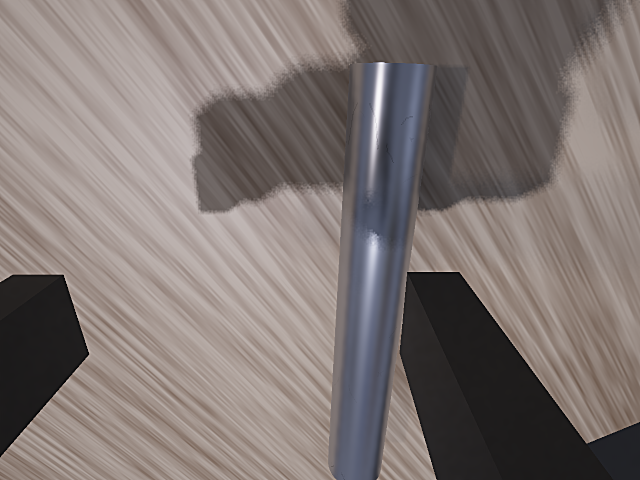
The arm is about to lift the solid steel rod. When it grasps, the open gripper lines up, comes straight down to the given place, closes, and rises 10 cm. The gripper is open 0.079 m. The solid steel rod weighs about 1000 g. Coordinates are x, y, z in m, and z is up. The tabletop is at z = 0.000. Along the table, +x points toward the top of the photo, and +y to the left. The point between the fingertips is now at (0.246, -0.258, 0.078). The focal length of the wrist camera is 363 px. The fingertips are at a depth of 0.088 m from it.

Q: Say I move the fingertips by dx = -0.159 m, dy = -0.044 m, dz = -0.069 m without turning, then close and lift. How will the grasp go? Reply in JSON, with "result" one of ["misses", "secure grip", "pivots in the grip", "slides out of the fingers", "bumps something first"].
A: {"result": "misses"}

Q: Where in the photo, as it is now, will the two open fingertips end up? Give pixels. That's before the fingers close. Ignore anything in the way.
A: (294, 475) and (429, 475)

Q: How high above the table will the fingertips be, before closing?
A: 0.009 m

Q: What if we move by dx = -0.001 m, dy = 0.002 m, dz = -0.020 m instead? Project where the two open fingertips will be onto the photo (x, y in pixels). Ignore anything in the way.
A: (115, 278) and (383, 276)

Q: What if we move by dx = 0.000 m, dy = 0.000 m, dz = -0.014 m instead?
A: (108, 287) and (392, 285)

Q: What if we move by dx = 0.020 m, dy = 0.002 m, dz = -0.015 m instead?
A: (87, 217) and (391, 215)

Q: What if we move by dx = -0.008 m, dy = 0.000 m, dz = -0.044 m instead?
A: (158, 264) and (376, 262)

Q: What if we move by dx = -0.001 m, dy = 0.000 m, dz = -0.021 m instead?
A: (122, 276) and (387, 274)

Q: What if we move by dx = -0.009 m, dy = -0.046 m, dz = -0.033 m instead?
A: (281, 280) and (517, 279)
